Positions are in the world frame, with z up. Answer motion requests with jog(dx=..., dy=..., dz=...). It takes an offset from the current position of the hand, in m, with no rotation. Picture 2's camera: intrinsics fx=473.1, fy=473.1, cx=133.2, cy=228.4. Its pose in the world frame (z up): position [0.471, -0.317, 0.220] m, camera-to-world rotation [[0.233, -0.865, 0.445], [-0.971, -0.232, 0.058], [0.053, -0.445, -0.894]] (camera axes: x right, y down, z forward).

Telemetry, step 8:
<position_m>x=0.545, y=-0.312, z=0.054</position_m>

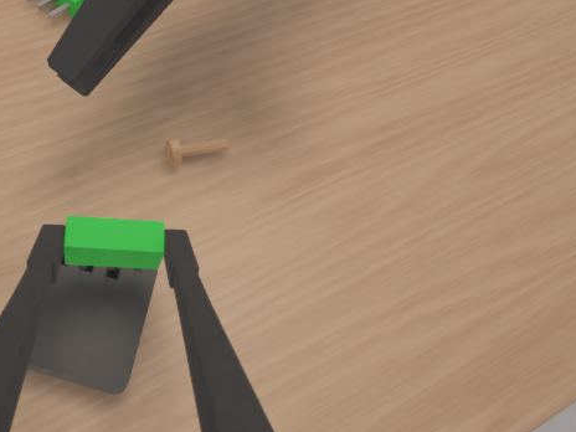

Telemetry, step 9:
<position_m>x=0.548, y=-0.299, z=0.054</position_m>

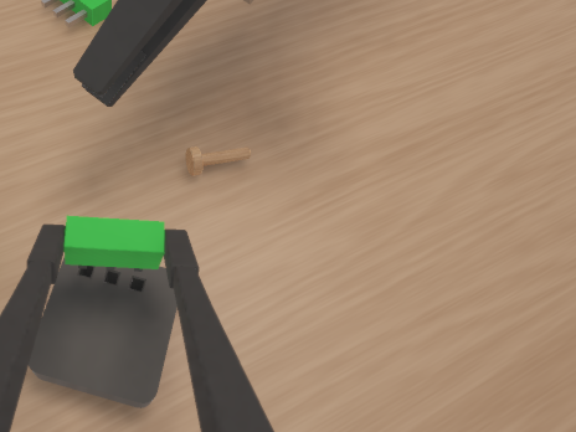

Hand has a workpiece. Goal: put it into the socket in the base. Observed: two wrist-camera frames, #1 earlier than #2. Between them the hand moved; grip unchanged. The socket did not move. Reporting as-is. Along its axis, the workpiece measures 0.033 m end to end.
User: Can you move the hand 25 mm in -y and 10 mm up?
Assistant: jog(dx=0.000, dy=-0.025, dz=0.010)
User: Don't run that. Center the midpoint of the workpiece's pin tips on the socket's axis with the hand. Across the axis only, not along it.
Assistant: jog(dx=-0.001, dy=-0.001, dz=0.000)
